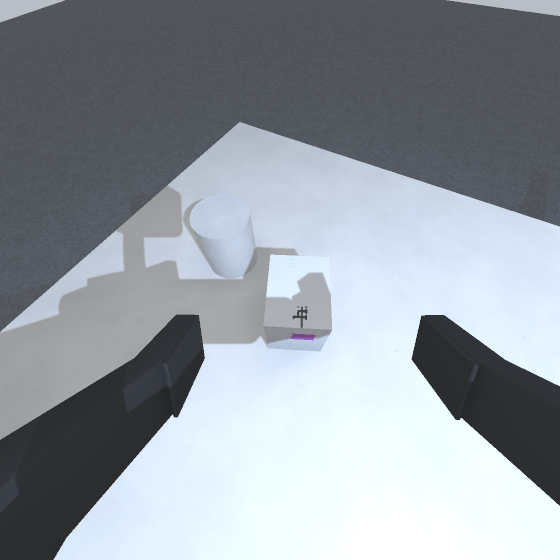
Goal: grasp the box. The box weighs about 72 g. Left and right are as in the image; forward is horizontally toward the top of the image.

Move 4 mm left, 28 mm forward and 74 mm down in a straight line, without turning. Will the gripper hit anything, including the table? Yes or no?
No
